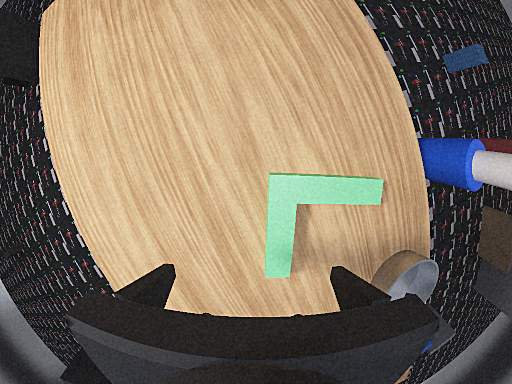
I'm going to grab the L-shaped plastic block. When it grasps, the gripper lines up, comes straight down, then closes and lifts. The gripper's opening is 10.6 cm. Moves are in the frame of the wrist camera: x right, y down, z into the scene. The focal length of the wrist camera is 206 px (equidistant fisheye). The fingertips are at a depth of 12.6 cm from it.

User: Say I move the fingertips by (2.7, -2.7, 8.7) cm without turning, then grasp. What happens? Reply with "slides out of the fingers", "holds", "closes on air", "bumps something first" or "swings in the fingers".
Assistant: holds

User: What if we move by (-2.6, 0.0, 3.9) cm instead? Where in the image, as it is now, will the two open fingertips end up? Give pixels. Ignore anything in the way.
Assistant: (164, 252) and (286, 257)

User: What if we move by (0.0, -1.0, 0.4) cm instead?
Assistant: (175, 255) and (329, 257)

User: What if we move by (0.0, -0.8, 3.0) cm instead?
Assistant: (187, 247) and (319, 249)

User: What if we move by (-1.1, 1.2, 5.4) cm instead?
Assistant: (186, 260) and (298, 263)

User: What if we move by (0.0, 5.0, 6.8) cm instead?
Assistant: (203, 291) and (304, 292)

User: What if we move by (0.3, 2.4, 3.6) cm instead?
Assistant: (195, 281) and (317, 282)

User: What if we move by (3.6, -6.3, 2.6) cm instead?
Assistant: (229, 179) and (362, 182)

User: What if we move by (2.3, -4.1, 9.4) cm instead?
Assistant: (226, 203) and (322, 204)
